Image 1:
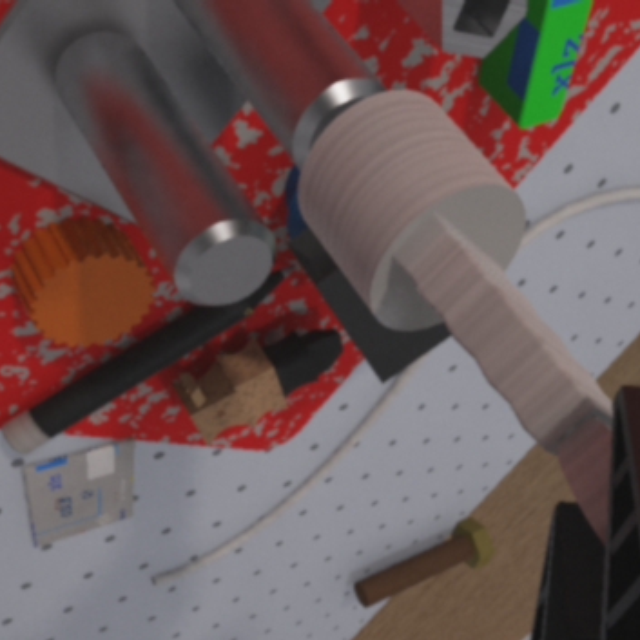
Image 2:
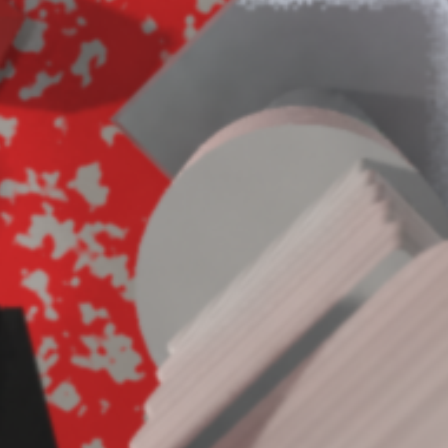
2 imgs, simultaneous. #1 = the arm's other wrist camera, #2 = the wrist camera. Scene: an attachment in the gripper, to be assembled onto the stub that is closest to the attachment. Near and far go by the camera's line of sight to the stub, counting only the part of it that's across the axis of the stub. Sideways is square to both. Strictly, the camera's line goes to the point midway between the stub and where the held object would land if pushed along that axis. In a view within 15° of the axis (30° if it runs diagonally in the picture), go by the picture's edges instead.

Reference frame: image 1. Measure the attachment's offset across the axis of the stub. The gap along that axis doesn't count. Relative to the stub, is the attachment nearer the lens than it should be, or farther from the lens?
Nearer
